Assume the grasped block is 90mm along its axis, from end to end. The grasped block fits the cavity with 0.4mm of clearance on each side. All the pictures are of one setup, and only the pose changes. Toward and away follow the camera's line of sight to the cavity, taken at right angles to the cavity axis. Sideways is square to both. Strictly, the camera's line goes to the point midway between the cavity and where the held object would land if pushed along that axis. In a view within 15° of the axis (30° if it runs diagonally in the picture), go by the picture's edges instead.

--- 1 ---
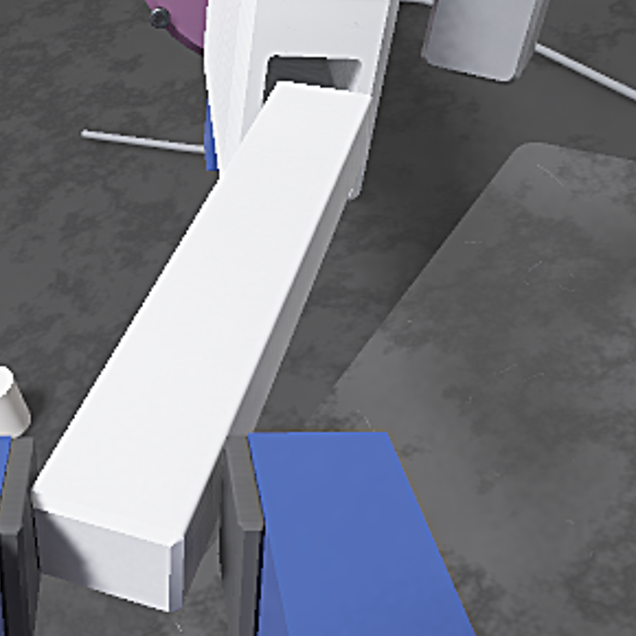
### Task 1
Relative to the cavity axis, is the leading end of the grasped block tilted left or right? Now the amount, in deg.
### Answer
20 deg right
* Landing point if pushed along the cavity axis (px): (309, 83)
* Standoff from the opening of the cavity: 13.5 mm

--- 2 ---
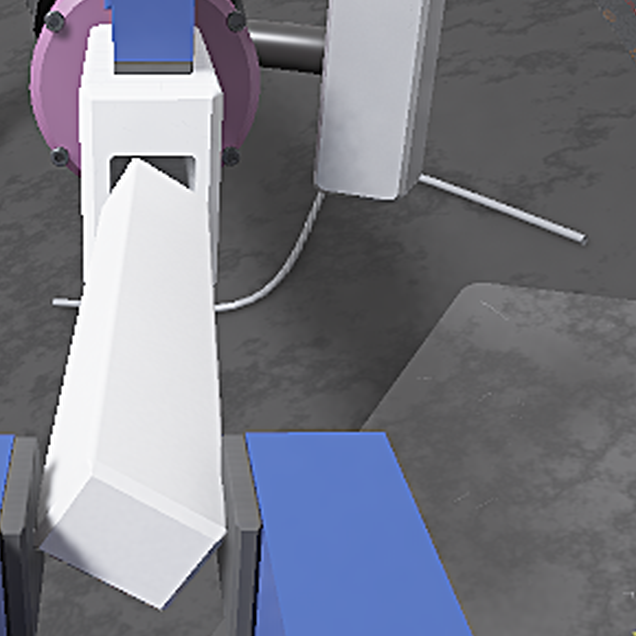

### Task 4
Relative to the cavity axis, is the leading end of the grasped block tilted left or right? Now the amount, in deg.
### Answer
3 deg right
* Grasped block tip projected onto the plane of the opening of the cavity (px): (153, 179)
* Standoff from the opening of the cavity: 13.7 mm

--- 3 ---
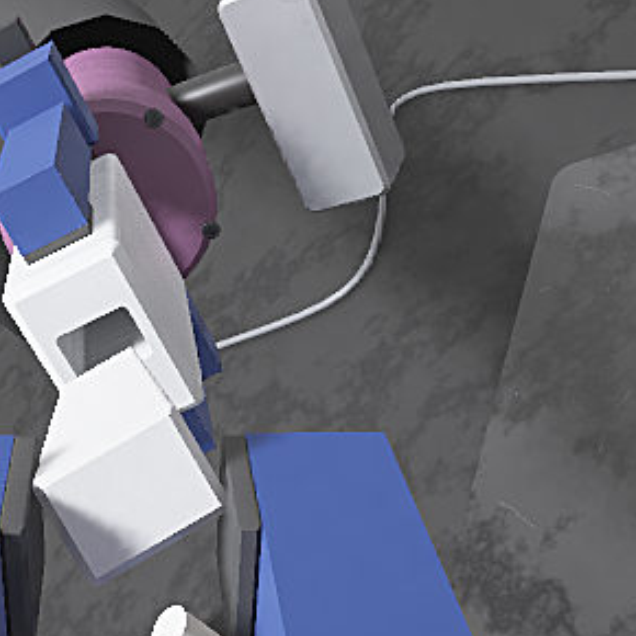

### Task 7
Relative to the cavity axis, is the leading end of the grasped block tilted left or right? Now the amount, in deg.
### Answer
1 deg left
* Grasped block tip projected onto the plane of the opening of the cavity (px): (111, 350)
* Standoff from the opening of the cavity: 17.0 mm

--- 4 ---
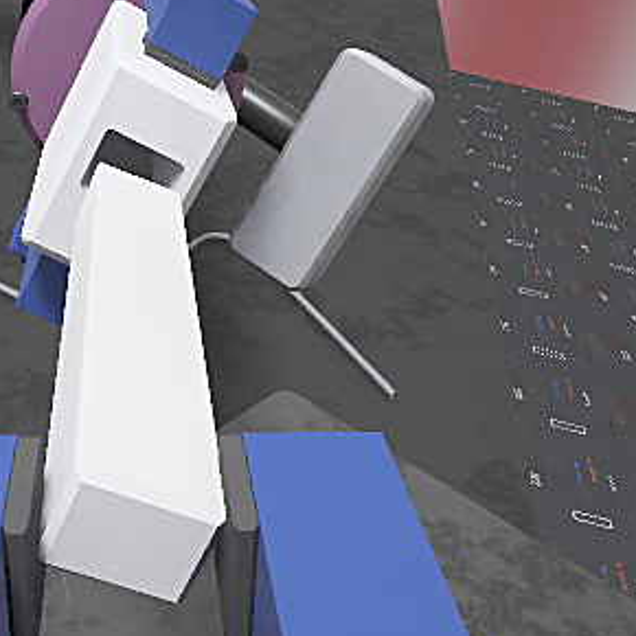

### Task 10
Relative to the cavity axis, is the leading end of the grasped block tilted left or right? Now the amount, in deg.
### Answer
0 deg
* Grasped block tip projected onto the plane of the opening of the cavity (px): (127, 185)
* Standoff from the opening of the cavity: 11.2 mm

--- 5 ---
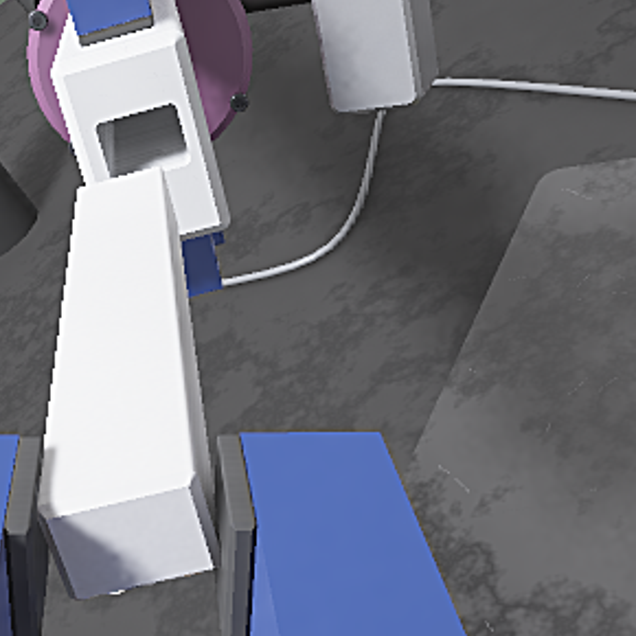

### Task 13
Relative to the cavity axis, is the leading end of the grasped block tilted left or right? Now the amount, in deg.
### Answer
0 deg
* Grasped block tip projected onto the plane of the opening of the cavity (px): (127, 166)
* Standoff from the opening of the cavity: 22.7 mm

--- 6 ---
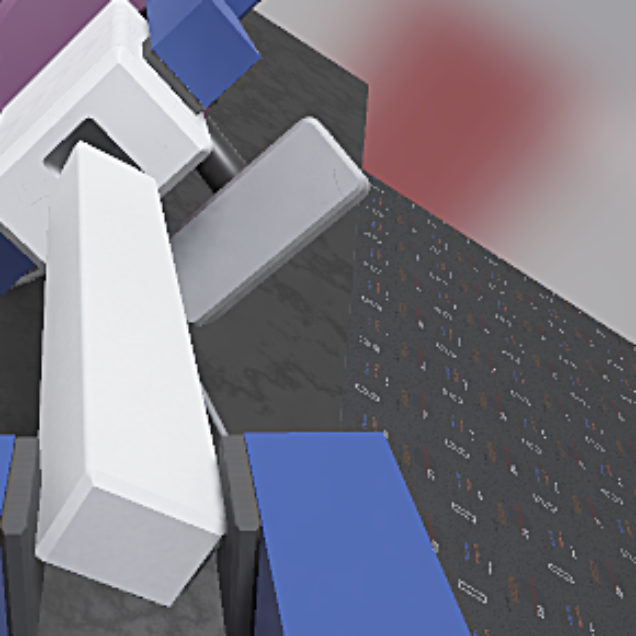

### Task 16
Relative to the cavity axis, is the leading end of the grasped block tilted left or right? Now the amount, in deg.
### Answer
3 deg left
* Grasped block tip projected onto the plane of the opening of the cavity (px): (103, 165)
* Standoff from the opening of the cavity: 12.0 mm

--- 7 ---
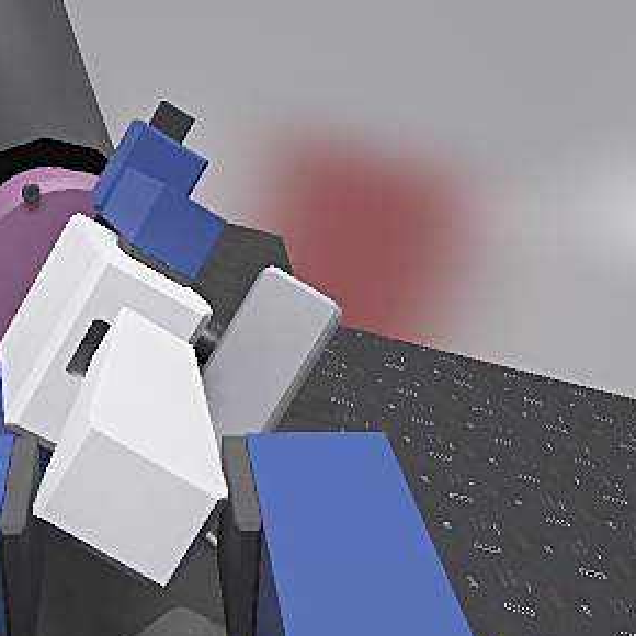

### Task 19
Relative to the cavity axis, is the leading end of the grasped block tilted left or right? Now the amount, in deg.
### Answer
6 deg right
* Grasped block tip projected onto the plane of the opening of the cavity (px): (133, 337)
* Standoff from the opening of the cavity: 12.2 mm

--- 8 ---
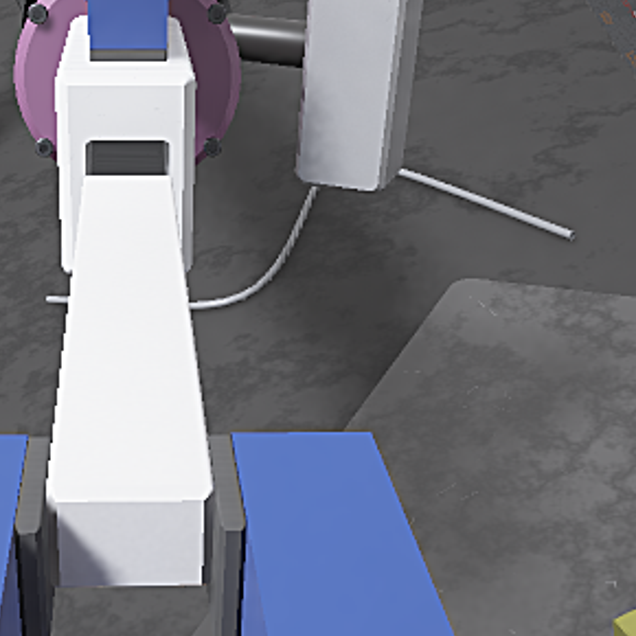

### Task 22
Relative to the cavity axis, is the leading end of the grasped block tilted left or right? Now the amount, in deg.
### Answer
0 deg
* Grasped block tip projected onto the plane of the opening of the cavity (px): (127, 172)
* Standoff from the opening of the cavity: 18.8 mm
